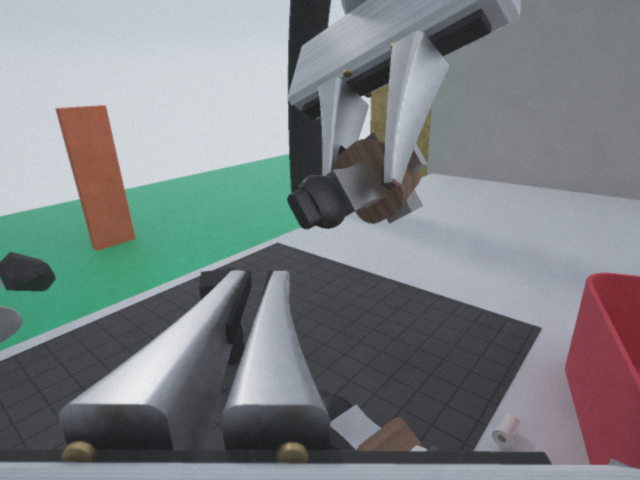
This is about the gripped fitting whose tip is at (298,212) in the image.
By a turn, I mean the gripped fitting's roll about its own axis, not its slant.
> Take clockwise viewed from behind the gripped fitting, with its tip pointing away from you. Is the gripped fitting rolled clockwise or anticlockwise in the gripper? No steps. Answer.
clockwise
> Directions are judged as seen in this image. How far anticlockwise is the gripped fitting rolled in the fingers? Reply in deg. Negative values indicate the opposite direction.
14
